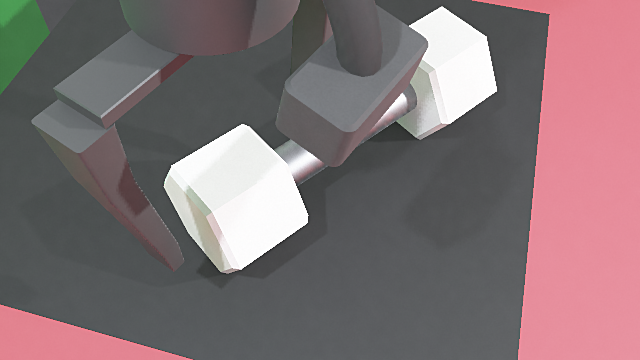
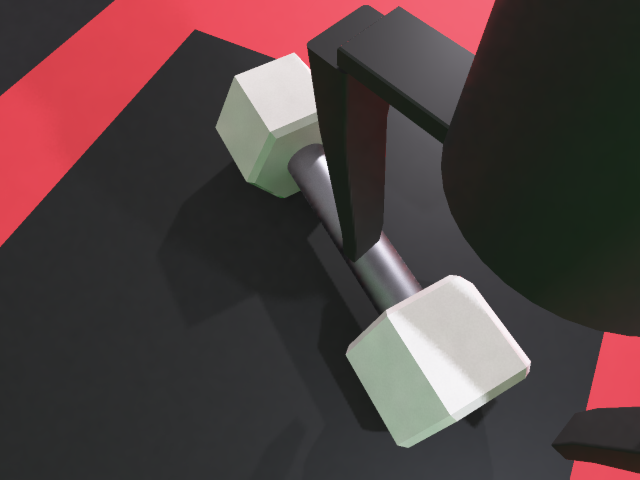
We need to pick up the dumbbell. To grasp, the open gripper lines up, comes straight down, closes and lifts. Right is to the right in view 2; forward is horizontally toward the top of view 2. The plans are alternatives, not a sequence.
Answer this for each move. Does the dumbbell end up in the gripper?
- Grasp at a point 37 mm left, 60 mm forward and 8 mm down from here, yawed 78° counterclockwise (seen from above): No
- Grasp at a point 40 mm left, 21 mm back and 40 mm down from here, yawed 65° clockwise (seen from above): No
